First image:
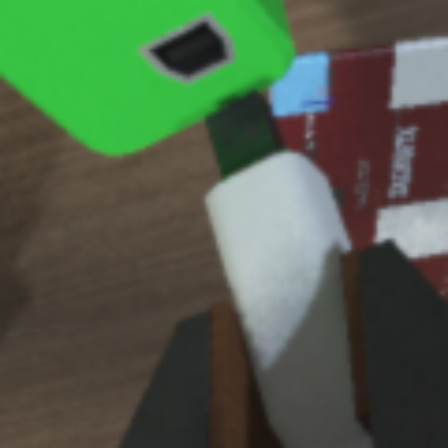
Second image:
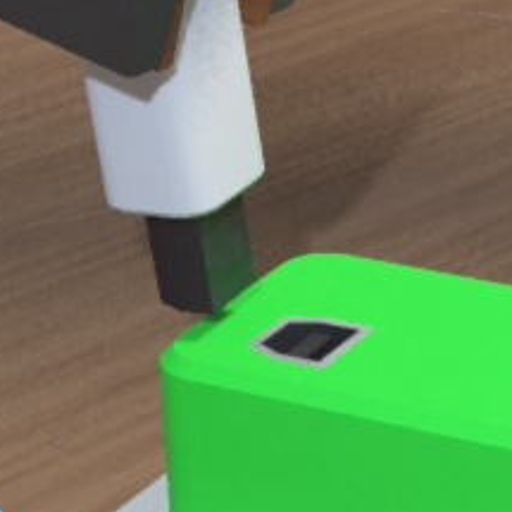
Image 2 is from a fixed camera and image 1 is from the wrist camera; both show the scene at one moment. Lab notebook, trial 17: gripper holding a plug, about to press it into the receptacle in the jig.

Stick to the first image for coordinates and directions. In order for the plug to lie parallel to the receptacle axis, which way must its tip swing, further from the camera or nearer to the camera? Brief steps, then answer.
If it were straight, the plug would be seen about 51° from end-on
It's seen about 54° from end-on
Its back end leans 54 - 51 = 3° further from the camera, so its tip points nearer to the camera
Final answer: Further
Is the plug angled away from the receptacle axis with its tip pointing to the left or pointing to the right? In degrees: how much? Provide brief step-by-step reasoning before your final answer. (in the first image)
Tip at (242,114)
30 mm back along its center line: (305,311)
If it were straight, that would be at (282,311)
The difference has a component of 23.6 px to the right
At about 8.52 px/mm, that's 23.6 / 8.52 = 2.8 mm
Its back end leans asin(2.8 / 30) = 5° that way, so its tip points to the left
Final answer: 5° left
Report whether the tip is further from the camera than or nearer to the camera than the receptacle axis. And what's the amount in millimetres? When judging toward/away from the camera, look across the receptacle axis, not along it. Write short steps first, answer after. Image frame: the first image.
The first image: tip at (242,114), receptacle at (192,51)
The second image: tip at (206,296), receptacle at (307,339)
Let g be the gap along the axis, d the offset away from the first image's camera, and s the offset to the right in the first image
s ≈ 4.8 mm
In the first image it looks 9.1 mm out along the axis: 0.74 g + 0.67 d - 0.01 s = 9.1
In the second image it looks -10.1 mm across the axis (right is positive): -0.58 d - 0.81 s = -10.1
Solving: g = 2.7 mm, d = 10.7 mm
Final answer: 10.7 mm further
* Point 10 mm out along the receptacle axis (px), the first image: (203,112)
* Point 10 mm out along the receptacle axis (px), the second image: (303,248)
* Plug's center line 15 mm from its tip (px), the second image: (182,162)
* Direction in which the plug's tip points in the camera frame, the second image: [0.08, 0.92, 0.38]
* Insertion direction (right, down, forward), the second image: [-0.02, 0.94, 0.35]
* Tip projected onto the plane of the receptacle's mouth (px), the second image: (207,320)
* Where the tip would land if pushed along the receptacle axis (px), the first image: (239,98)
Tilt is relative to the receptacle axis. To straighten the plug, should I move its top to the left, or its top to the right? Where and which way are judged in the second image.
Top to the right
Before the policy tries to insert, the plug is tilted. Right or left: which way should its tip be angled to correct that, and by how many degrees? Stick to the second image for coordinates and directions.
Left, 6 degrees
